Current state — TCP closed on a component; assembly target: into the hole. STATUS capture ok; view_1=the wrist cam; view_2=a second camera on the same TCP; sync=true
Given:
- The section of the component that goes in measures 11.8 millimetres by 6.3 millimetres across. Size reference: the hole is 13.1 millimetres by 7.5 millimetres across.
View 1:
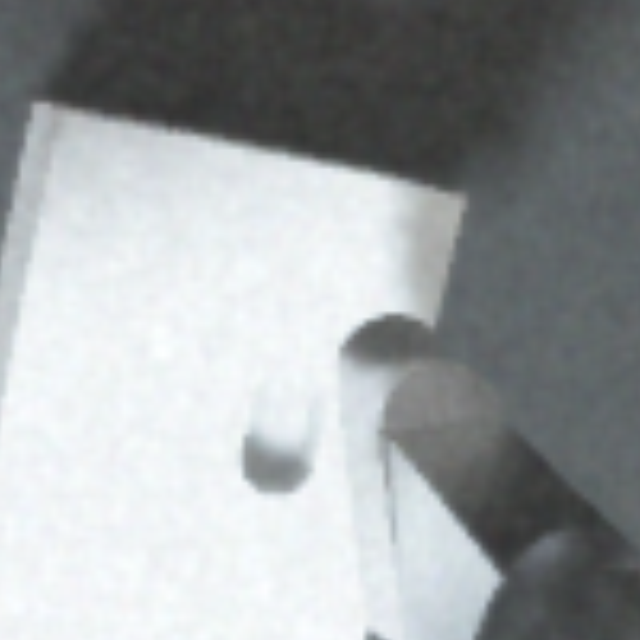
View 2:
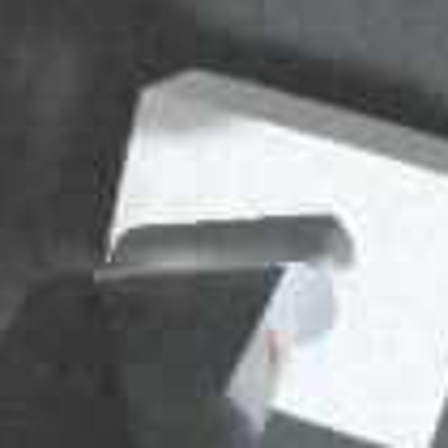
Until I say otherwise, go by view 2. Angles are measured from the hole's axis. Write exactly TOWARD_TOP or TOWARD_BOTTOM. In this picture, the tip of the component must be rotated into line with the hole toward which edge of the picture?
TOWARD_BOTTOM

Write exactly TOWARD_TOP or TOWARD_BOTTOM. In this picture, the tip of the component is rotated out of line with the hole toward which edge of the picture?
TOWARD_TOP

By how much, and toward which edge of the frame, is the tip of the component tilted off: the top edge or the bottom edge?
4° toward the top edge

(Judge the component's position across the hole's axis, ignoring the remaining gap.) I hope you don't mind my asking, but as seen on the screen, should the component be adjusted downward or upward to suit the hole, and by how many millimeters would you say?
Downward, 3 mm

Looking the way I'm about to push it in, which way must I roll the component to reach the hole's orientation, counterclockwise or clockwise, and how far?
Clockwise, 20°.

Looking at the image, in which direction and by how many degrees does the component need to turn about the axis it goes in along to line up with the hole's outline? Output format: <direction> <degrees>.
clockwise 20

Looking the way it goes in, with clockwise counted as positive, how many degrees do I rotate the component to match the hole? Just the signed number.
+20

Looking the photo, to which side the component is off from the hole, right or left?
Left

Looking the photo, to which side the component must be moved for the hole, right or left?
Right

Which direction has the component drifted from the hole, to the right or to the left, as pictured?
It has drifted to the left.

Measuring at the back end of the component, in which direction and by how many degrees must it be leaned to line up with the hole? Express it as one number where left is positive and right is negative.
+3°
